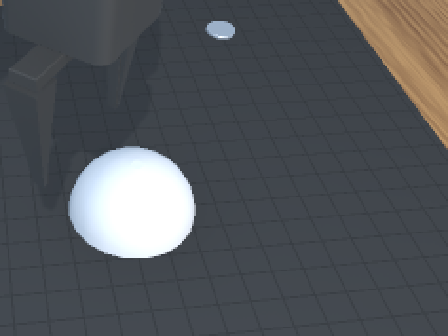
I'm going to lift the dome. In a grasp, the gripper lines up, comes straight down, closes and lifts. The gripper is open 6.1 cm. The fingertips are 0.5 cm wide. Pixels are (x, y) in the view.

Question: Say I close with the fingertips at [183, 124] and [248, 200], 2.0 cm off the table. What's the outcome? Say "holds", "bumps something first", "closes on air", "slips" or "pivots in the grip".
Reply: closes on air
